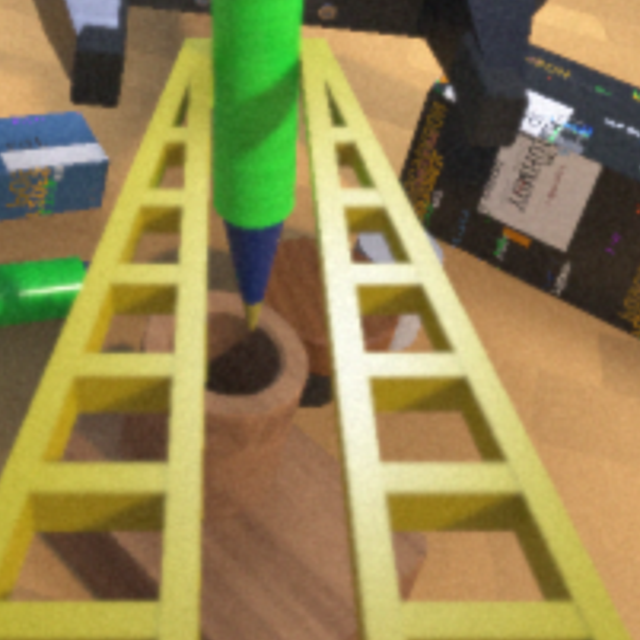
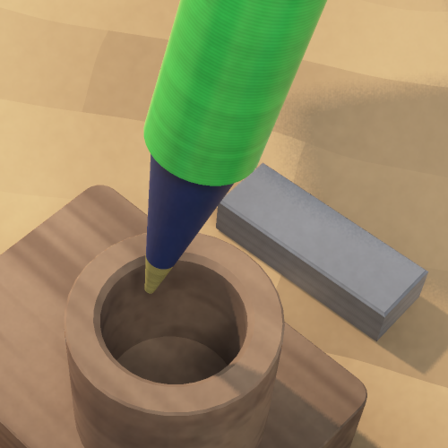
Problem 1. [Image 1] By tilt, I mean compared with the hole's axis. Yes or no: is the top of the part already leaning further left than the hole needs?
yes
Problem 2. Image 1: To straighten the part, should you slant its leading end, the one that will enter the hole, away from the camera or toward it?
toward
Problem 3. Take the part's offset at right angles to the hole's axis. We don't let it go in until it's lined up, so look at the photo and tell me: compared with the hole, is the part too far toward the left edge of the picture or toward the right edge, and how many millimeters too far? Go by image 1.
Toward the right edge, 3.8 mm
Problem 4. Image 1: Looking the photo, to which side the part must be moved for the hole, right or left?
Left
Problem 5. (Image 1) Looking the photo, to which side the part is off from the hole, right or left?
Right
